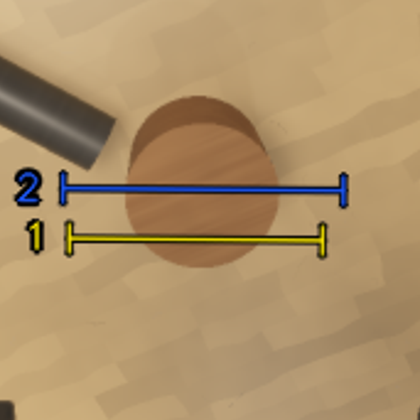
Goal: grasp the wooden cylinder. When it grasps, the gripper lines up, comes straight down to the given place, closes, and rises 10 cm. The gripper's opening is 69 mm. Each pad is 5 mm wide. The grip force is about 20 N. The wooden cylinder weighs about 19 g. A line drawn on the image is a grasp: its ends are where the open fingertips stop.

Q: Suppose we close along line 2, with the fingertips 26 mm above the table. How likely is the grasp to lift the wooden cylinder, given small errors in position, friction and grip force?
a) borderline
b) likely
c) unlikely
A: b
